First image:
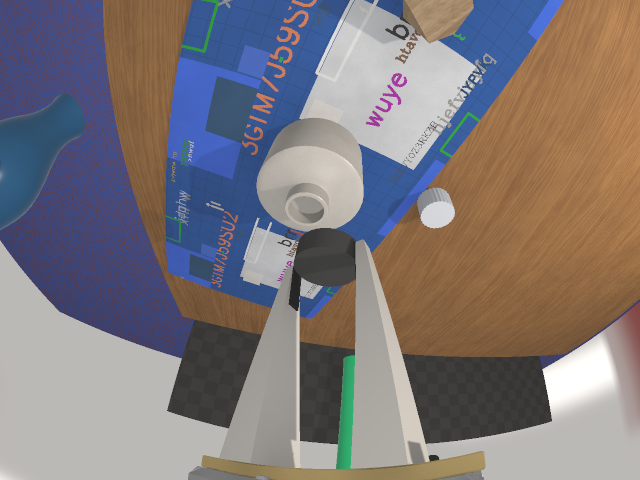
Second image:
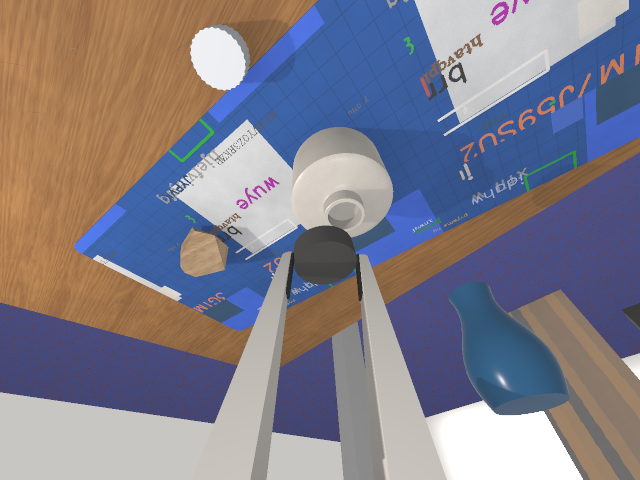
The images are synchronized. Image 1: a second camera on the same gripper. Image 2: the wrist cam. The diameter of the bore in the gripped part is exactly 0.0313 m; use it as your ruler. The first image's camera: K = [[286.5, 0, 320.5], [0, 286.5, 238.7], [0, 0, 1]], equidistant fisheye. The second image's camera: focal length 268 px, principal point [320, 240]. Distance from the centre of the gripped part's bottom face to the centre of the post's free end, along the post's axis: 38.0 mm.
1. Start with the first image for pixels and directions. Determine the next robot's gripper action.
Tilt the gripped part's rear end 2° right, pivoting on its leading end. Move the gripped part 18 mm left and 6 mm to the far side. Then push it straight on.
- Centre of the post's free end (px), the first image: [305, 210]
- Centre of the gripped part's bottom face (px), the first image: [328, 249]
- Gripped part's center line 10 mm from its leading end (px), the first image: [326, 263]
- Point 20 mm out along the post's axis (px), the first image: [302, 231]
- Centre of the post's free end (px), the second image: [344, 216]
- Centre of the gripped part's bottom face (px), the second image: [323, 248]
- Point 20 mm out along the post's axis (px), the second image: [348, 234]
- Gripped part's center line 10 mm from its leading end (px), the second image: [325, 259]
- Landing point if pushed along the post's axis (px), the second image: [320, 210]
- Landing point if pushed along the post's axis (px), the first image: [332, 207]

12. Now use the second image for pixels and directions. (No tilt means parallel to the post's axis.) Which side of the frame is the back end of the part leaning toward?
Right

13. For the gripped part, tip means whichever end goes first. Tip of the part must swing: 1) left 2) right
2
